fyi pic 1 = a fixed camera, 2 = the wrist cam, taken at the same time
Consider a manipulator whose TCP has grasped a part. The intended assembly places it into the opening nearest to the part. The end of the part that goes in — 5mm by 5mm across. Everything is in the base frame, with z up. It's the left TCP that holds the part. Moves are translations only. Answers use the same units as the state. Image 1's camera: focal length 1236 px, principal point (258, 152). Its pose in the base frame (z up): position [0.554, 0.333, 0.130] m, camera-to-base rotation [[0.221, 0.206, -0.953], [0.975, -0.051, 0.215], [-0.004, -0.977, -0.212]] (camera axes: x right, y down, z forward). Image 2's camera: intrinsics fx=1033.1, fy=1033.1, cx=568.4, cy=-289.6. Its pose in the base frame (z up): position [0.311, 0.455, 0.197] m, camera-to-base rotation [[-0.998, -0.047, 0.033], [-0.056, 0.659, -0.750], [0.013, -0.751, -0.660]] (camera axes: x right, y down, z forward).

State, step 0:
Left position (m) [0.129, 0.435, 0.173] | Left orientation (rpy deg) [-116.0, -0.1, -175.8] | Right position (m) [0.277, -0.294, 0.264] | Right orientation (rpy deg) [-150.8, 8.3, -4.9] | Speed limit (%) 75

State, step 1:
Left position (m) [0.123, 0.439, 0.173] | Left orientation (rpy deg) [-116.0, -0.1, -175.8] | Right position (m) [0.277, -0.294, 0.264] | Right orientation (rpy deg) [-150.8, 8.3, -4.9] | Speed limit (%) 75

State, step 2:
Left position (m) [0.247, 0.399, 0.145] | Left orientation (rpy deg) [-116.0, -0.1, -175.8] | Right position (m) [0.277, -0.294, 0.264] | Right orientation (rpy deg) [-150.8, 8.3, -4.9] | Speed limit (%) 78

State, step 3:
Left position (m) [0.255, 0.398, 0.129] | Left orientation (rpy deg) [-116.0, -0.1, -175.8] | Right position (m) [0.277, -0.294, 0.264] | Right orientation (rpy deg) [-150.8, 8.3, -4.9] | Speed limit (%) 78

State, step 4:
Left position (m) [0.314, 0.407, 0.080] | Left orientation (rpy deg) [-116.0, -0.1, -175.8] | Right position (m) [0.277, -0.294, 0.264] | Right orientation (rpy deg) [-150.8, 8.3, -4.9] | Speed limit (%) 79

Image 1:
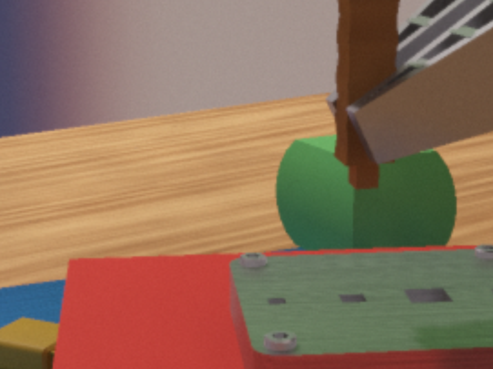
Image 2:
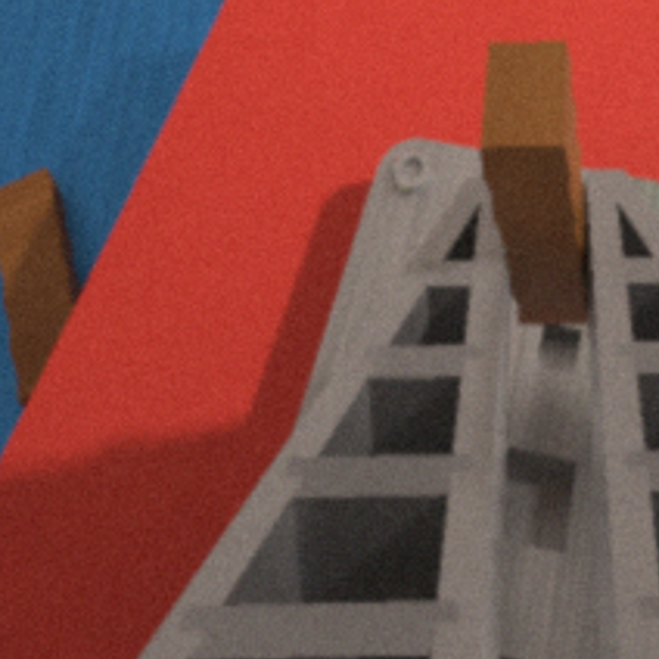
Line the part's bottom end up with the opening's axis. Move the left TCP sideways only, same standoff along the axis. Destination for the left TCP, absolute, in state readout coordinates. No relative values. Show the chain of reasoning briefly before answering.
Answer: Now at [0.314, 0.407, 0.080]
Move by [0.000, -0.002, 0.000]
x: 0.314 + 0.000 = 0.314
y: 0.407 - 0.002 = 0.405
z: 0.080 + 0.000 = 0.080
Answer: [0.314, 0.405, 0.080]
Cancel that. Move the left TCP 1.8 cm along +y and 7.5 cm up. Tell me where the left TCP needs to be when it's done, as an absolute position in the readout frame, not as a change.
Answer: [0.314, 0.425, 0.155]
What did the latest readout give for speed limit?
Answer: 79%
